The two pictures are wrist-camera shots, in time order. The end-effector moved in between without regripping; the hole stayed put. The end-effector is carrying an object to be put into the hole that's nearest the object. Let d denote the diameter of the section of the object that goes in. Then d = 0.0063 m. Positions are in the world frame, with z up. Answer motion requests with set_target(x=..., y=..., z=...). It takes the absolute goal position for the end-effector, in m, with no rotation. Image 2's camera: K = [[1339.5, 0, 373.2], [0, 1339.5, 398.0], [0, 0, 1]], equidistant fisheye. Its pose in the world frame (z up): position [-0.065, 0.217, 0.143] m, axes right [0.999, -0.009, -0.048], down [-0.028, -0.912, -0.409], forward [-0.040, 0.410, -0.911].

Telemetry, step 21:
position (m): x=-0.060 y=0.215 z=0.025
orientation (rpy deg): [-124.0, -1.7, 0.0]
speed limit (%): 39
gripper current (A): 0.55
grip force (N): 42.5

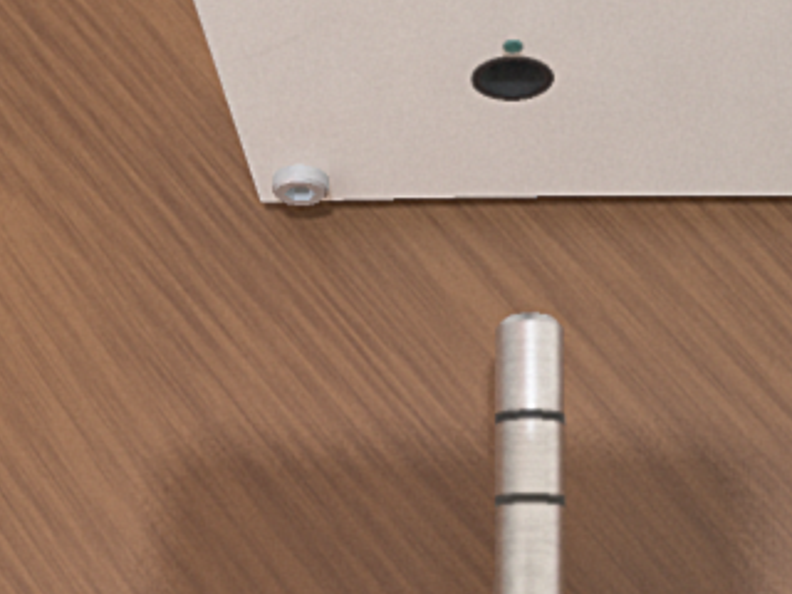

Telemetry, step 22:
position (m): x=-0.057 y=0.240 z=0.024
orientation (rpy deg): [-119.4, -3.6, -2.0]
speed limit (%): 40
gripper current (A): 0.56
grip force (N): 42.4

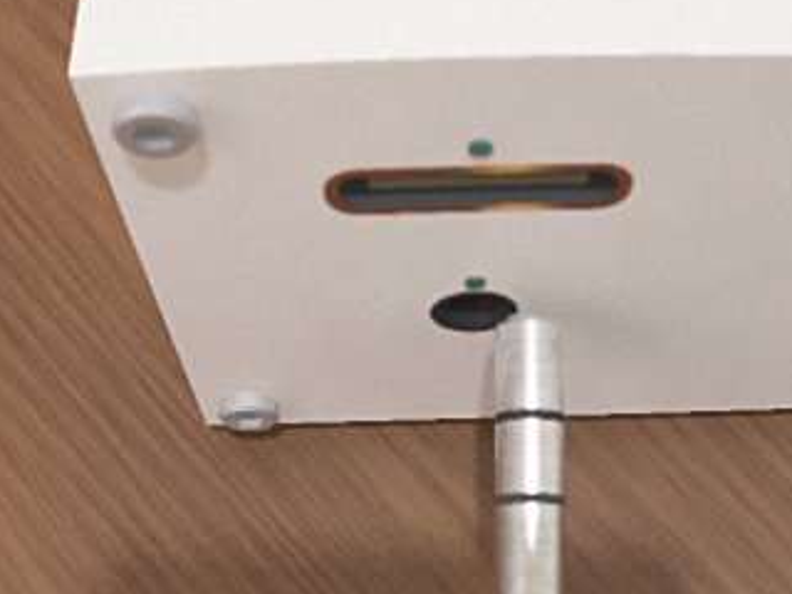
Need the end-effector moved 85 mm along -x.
set_target(x=-0.142, y=0.240, z=0.024)
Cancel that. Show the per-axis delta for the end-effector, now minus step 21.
x=0.003 y=0.025 z=-0.001
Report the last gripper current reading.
0.56 A
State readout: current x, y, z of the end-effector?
x=-0.057 y=0.240 z=0.024
